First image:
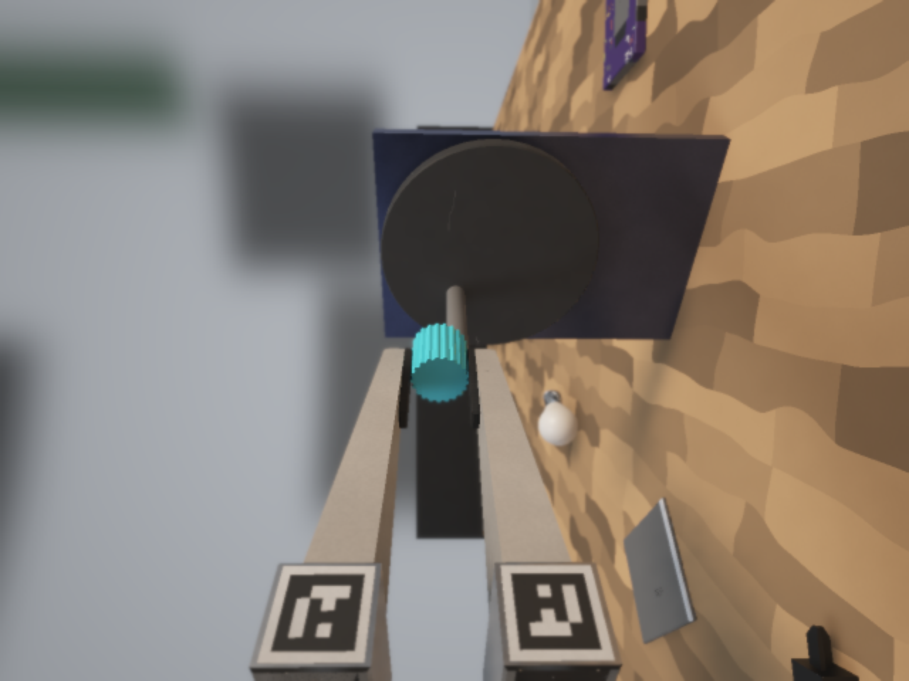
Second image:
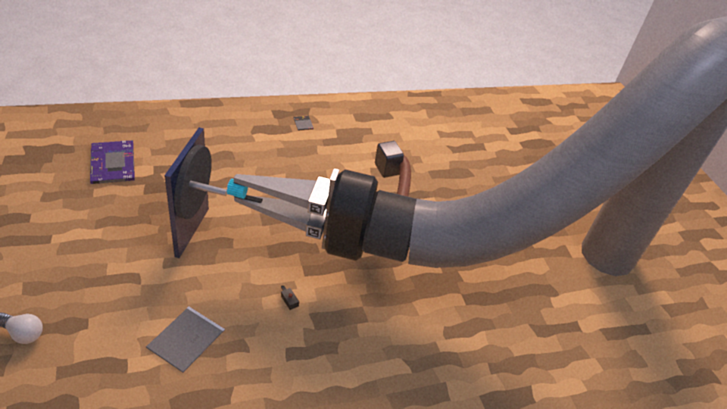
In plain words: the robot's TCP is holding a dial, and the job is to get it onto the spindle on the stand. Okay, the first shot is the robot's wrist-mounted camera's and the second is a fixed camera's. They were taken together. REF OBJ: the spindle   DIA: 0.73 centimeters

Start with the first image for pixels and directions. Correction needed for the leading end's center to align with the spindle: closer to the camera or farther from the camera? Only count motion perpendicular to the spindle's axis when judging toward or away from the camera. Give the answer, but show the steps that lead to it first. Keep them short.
The first image: leading end at (439, 345), spindle at (458, 353)
The second image: leading end at (229, 186), spindle at (226, 193)
Let g be the gap along the axis, d the offset away from the first image's camera, and s the offset to the right in the first image
s ≈ -6.0 mm
In the first image it looks -3.0 mm out along the axis: 0.58 g + 0.81 d + 0.02 s = -3.0
In the second image it looks 1.5 mm out along the axis: 0.96 g - 0.19 d + 0.21 s = 1.5
Solving: g = 1.9 mm, d = -4.9 mm
So: farther
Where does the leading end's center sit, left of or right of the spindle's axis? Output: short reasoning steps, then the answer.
Leading end at (439, 345), spindle at (458, 353)
Gap along the axis ≈ 1.9 mm
Pushed straight on, it lands at (440, 342)
Its miss has a component of 17.9 px left
Scale that way ≈ 2.98 px/mm
Offset = 17.9 / 2.98 = 6.0 mm
So: left
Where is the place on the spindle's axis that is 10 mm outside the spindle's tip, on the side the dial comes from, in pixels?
(458, 371)
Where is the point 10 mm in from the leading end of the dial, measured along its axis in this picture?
(439, 364)
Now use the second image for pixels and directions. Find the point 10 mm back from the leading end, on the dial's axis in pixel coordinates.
(238, 188)
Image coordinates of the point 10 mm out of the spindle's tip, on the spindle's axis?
(235, 195)
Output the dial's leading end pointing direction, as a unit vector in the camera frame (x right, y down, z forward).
[-0.96, -0.26, 0.08]
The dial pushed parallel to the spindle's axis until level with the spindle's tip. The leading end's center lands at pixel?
(228, 186)
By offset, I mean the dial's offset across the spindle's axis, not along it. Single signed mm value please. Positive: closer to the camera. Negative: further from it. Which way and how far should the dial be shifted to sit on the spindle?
-1.1
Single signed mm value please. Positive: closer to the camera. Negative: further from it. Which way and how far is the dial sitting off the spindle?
1.1
